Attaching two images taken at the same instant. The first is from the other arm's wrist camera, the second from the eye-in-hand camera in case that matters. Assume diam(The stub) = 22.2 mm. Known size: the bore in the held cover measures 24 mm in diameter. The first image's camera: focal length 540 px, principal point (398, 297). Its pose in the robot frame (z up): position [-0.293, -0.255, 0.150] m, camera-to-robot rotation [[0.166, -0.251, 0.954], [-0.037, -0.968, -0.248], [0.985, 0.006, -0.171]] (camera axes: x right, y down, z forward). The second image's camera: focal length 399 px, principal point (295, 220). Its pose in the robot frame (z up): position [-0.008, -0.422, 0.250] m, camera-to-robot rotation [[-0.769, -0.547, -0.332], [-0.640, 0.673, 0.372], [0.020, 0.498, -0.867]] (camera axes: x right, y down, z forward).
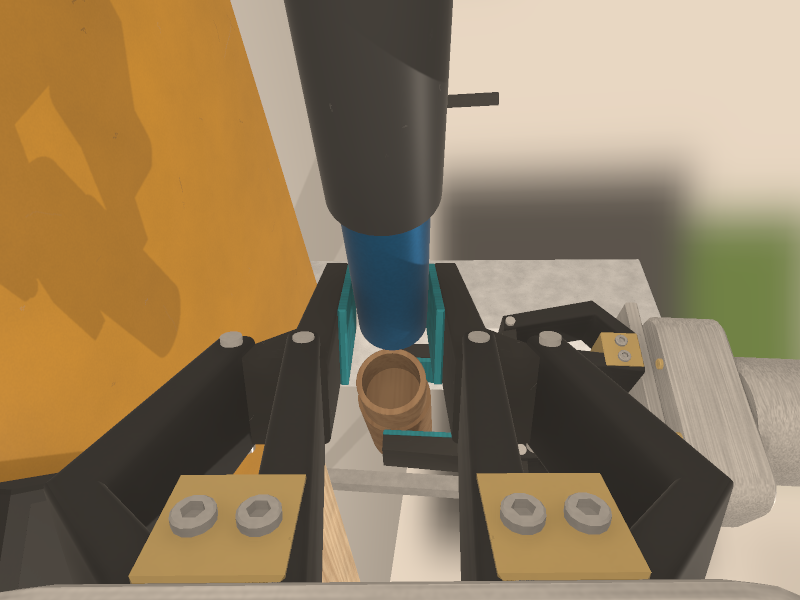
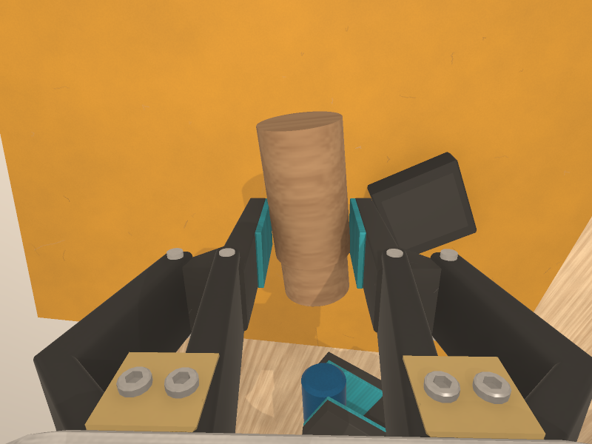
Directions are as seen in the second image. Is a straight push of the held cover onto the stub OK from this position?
No. Swing the held cover's tail end 3° to the right, pivoting on its leading end. Move the held cover 0.1 cm to the right and 0.3 cm toward the viewer. Then push it straight on.
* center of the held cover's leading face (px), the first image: (391, 380)
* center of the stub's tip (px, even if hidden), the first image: (393, 322)
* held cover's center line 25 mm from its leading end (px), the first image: (395, 400)
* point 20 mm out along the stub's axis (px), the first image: (395, 350)
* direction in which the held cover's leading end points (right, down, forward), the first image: [-0.06, -0.49, -0.87]
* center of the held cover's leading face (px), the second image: (317, 286)
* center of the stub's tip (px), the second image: (323, 376)
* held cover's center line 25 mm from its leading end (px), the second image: (311, 237)
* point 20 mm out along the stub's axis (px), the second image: (322, 344)
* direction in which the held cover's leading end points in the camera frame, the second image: [0.11, 0.90, 0.42]
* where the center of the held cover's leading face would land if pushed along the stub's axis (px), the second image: (320, 372)
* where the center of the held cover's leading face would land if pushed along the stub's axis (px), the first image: (384, 318)
